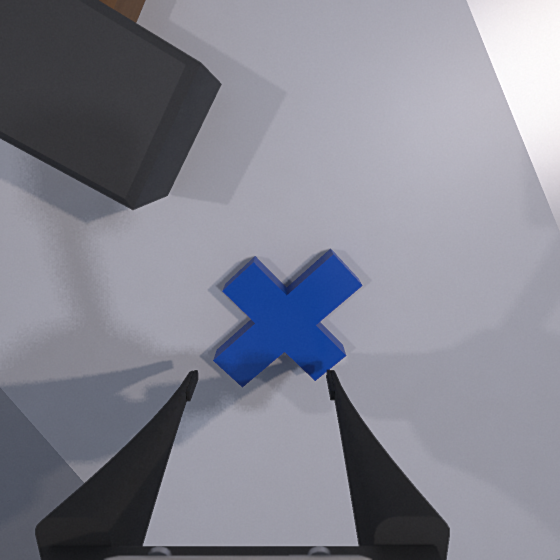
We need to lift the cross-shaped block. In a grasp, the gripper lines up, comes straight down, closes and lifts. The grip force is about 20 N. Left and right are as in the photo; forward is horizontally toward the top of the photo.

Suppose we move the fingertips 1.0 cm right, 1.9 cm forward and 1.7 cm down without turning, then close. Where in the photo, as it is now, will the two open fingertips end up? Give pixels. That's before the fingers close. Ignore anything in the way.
(224, 320) and (345, 319)

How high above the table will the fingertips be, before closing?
0.4 cm

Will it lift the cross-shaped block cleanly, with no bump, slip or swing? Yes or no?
Yes

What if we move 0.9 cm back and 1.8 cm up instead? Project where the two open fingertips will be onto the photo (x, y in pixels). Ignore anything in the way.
(191, 415) and (329, 414)

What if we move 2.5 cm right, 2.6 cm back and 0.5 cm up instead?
(256, 431) and (381, 430)
